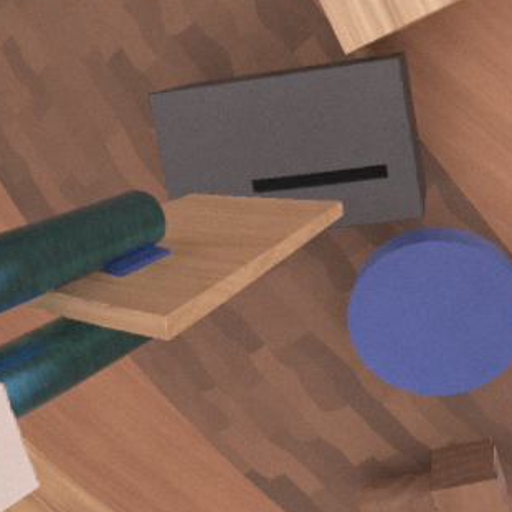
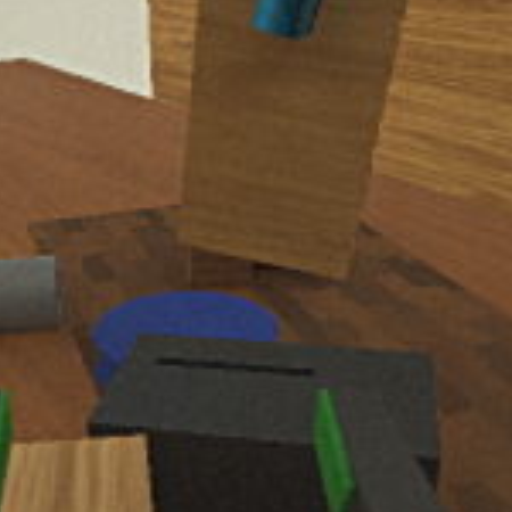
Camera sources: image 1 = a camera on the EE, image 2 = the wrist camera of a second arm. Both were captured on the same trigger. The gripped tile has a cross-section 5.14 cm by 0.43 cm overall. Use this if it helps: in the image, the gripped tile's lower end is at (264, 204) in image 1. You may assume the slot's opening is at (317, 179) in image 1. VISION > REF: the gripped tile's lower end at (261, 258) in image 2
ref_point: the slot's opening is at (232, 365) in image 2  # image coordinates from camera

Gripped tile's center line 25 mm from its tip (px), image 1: (227, 222)
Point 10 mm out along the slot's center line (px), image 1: (312, 186)
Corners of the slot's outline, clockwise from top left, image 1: (250, 180), (385, 164), (387, 177), (253, 193)
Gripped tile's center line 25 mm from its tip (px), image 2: (272, 180)
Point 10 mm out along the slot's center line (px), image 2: (232, 338)
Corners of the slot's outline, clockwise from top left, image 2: (156, 356), (314, 368), (312, 376), (152, 363)
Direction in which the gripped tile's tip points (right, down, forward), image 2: [-0.05, 0.82, 0.57]
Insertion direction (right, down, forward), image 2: [0.05, 0.89, 0.46]
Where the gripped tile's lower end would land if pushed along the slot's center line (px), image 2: (259, 372)
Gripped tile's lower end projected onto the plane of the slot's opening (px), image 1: (292, 174)
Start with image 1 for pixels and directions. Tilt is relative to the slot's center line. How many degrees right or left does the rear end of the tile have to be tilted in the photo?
8° right.
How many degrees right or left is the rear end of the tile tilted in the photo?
8° left.
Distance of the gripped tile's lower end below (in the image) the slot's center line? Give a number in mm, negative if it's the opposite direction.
-1.5
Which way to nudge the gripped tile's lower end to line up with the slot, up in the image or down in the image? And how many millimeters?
1.5 mm down
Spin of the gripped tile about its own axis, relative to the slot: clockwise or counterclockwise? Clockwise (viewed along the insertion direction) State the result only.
Clockwise
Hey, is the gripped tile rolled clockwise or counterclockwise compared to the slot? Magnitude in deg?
7° clockwise
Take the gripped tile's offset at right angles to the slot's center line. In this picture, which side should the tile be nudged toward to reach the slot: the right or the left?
It should be nudged toward the right.
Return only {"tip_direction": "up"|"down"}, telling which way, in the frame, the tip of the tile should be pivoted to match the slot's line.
{"tip_direction": "up"}
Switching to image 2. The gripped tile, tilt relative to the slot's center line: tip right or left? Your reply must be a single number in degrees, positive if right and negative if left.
-6
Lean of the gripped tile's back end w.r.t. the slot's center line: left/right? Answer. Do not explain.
Right
